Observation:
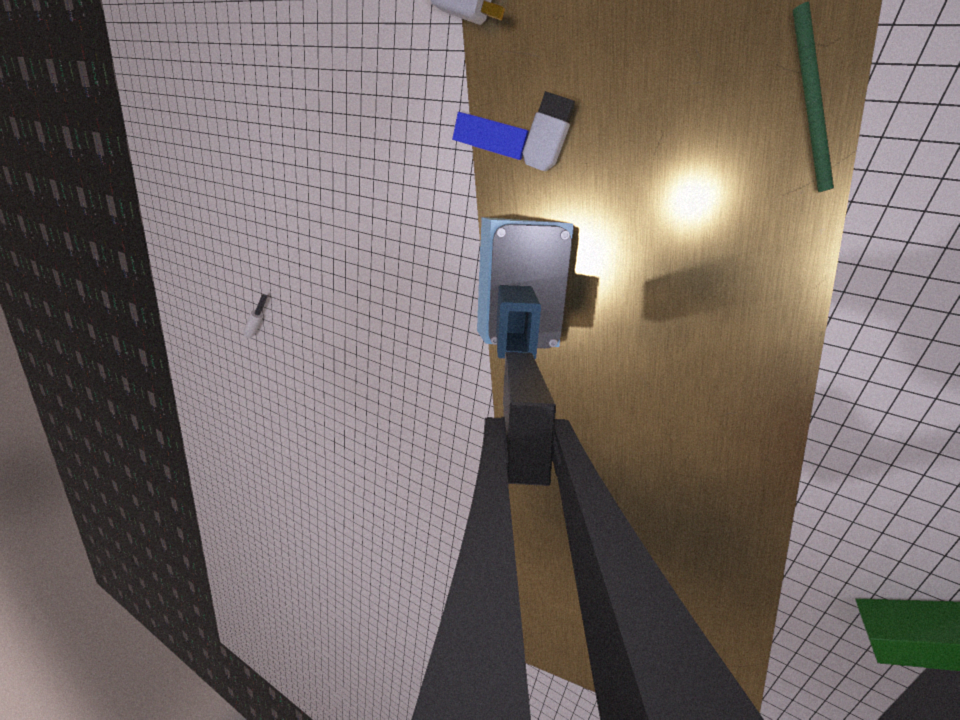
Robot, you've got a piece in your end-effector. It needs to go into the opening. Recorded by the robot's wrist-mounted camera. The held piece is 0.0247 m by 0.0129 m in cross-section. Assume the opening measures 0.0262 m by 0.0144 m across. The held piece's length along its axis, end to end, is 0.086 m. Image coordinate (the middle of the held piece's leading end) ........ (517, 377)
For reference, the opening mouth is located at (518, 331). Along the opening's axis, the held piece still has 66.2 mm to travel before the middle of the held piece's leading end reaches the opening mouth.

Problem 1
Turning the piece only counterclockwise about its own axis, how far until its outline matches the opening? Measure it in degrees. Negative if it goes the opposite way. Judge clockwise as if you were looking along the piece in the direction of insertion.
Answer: -1
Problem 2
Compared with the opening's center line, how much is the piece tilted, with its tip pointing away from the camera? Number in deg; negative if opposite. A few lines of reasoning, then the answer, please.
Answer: If it were straight, the piece would be seen about 24° from end-on
It's seen about 13° from end-on
Its tail end leans 24 - 13 = 11° towards the camera, so its tip points away from the camera
=> 11
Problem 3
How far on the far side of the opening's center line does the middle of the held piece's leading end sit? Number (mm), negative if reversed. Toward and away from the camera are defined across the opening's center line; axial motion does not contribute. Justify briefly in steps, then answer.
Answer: Tip at (517, 377), opening at (518, 331)
Gap along the axis ≈ 66.2 mm
Pushed straight in, it lands at (510, 334)
Its miss has a component of 1.3 px away from the camera
Scale that way ≈ 1.52 px/mm
Offset = 1.3 / 1.52 = 0.9 mm
=> 0.9
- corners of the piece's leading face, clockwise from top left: (506, 353), (530, 354), (528, 401), (504, 400)
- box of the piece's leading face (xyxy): [504, 353, 530, 401]
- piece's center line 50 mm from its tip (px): (523, 407)
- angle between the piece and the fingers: 18°
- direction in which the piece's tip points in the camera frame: [0.05, -0.19, 0.98]
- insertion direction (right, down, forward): [0.03, -0.37, 0.93]
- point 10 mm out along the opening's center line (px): (519, 336)
